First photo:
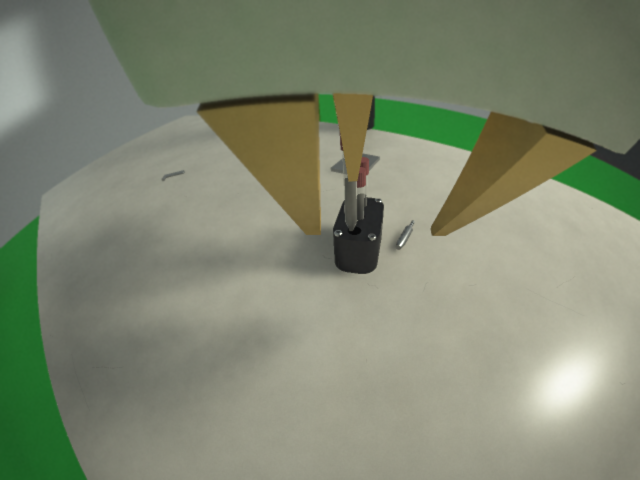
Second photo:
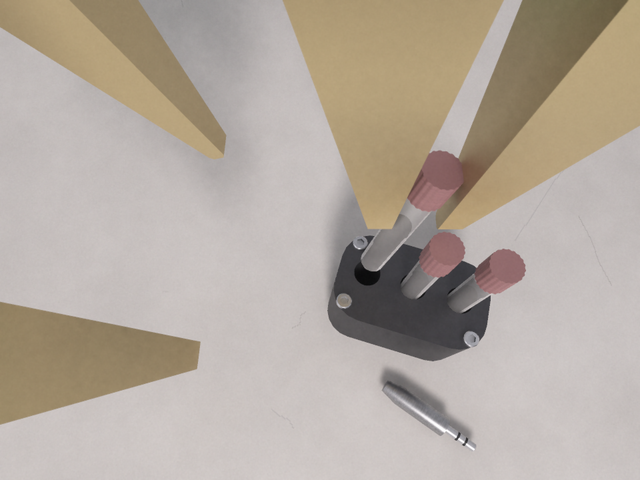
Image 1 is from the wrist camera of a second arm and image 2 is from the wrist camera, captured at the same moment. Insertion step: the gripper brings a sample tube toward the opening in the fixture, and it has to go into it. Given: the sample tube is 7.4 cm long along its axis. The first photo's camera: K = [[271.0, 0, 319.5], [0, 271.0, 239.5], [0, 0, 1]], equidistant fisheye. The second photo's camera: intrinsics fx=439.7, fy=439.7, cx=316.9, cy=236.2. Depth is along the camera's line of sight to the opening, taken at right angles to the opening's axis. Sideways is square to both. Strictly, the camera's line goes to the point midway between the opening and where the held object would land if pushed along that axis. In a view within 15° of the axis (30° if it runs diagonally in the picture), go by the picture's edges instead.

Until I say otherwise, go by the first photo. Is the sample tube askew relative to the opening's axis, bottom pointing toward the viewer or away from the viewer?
Toward

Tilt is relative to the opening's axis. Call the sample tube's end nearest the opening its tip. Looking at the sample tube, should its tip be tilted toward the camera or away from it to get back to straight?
away

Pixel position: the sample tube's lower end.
(351, 230)

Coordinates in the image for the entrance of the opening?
(354, 230)

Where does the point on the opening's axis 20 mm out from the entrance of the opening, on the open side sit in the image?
(354, 208)

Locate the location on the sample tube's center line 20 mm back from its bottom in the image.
(350, 206)

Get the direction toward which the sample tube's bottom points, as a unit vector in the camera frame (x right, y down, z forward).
[0.08, 0.82, 0.57]

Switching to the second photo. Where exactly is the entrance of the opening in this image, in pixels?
(367, 272)

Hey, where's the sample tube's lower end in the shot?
(367, 266)

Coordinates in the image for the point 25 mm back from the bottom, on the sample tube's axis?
(385, 243)

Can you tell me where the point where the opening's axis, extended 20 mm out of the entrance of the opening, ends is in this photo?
(376, 255)

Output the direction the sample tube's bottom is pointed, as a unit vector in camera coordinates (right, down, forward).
[-0.15, 0.38, 0.91]

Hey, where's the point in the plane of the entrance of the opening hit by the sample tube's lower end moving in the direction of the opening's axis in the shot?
(367, 267)

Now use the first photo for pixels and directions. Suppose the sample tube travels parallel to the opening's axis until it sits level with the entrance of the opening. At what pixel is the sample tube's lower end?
(351, 230)
